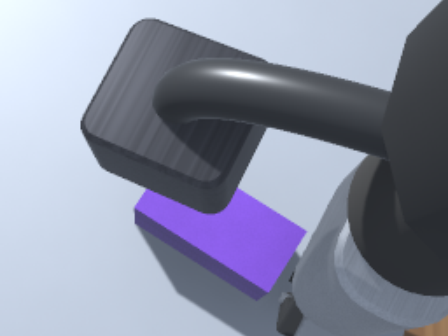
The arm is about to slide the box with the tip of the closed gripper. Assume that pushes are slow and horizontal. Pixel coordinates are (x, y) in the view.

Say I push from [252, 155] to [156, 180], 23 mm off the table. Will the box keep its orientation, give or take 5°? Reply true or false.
false
